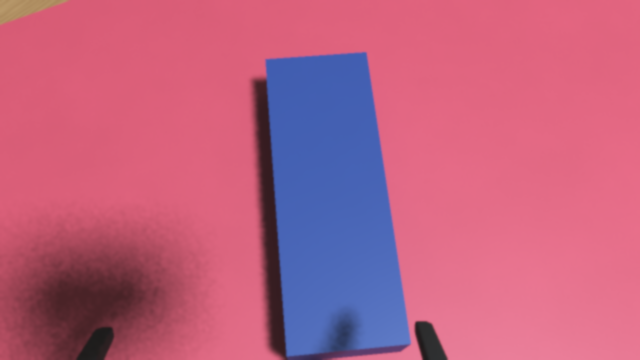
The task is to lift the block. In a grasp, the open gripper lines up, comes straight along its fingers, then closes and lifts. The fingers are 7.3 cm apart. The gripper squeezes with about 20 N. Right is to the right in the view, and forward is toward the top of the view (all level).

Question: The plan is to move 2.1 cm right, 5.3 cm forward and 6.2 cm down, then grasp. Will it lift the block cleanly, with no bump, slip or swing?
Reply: Yes.

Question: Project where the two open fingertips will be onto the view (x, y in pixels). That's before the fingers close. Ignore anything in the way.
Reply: (241, 211) and (433, 208)

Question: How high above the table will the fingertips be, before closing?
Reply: 0.9 cm
